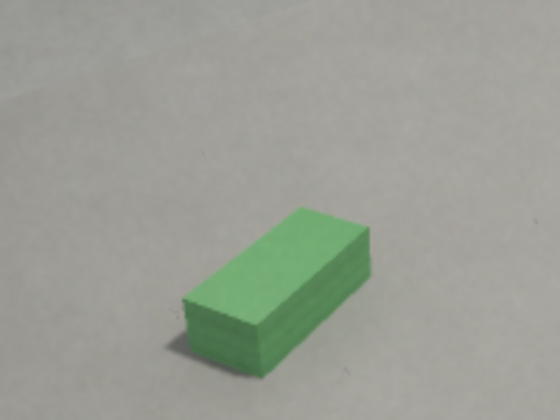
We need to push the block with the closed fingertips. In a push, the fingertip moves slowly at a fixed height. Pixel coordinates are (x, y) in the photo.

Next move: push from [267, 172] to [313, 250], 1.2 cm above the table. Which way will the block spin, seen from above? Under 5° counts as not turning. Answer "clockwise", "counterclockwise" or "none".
clockwise
